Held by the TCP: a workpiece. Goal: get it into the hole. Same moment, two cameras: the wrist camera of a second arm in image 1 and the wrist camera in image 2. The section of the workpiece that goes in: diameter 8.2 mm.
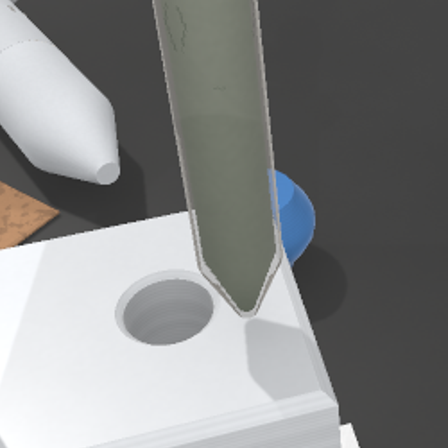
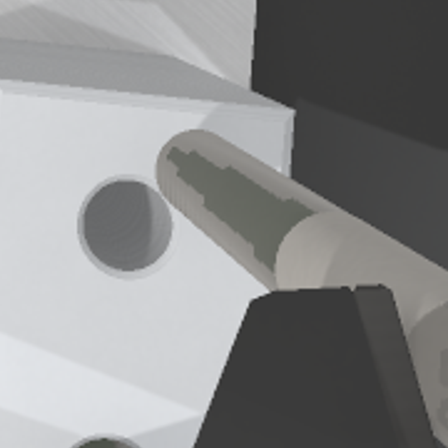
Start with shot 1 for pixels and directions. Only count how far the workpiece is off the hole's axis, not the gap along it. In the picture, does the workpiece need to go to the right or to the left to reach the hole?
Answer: It needs to go to the left.
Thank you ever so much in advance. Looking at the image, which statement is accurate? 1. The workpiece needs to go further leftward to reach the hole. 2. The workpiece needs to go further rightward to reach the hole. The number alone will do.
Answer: 1
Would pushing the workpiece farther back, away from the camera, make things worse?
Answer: No
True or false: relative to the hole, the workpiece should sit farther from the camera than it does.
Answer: True
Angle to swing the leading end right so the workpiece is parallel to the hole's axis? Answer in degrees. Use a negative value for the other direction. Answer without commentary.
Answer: 0
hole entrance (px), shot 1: (167, 306)
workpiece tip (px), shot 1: (247, 310)
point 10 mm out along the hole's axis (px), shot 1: (153, 233)
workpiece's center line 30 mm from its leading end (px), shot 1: (212, 56)
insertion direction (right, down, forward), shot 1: [0.04, 0.80, 0.60]
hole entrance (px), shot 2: (128, 226)
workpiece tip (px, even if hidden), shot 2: (180, 159)
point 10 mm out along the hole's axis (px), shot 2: (148, 247)
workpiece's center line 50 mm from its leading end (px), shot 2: (333, 271)
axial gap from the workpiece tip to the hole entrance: 1.3 mm
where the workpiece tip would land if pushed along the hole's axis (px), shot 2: (177, 157)
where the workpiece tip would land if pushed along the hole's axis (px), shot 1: (248, 320)
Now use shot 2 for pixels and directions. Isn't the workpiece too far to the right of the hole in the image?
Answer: Yes
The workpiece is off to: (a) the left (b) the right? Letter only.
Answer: b
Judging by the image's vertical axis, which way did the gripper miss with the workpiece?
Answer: Up
